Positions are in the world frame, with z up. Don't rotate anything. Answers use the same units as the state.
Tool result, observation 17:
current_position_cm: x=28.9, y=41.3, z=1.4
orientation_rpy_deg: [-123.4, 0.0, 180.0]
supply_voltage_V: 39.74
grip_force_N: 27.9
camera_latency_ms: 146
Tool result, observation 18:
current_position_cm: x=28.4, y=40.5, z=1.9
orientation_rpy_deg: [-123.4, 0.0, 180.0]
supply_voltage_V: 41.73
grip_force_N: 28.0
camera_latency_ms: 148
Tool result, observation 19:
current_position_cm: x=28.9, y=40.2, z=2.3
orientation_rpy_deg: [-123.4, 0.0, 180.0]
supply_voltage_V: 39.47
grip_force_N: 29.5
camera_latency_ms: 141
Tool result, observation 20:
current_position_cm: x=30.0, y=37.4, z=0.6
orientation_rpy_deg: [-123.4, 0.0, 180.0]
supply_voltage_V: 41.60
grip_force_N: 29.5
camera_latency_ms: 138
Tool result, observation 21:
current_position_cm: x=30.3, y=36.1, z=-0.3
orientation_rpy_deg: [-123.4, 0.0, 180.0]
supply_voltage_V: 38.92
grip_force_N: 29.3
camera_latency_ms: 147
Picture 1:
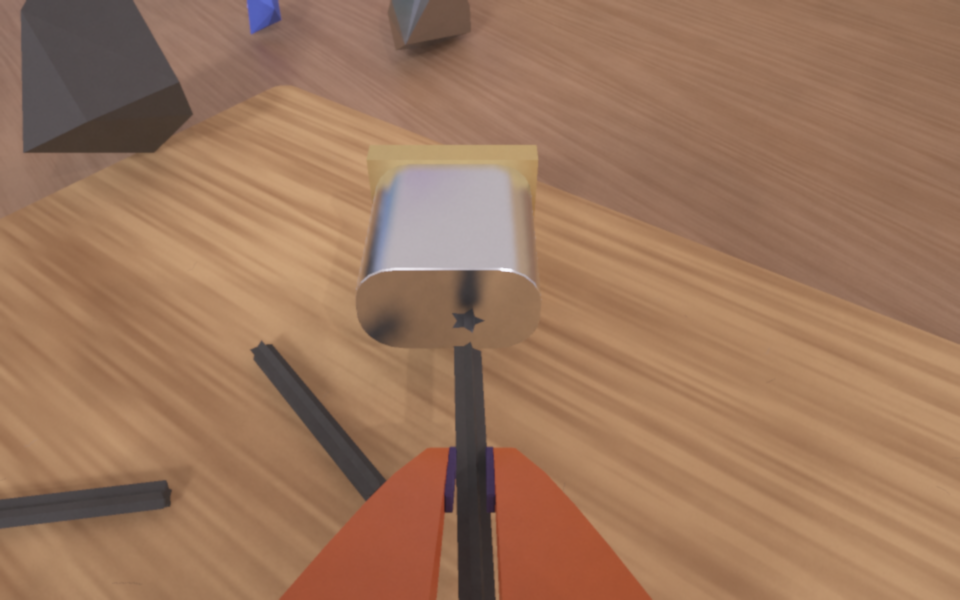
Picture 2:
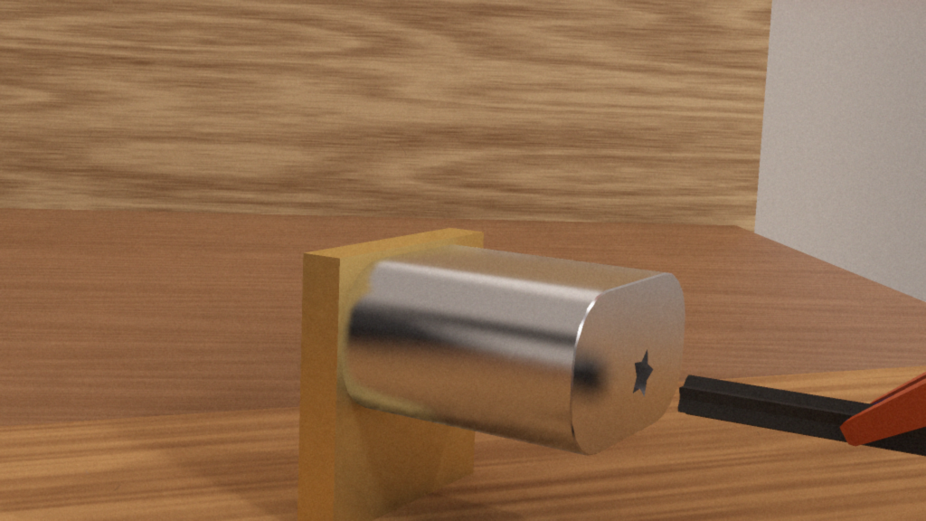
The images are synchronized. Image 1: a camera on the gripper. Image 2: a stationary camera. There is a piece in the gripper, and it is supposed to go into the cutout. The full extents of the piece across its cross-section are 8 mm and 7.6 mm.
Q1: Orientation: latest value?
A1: [-123.4, 0.0, 180.0]
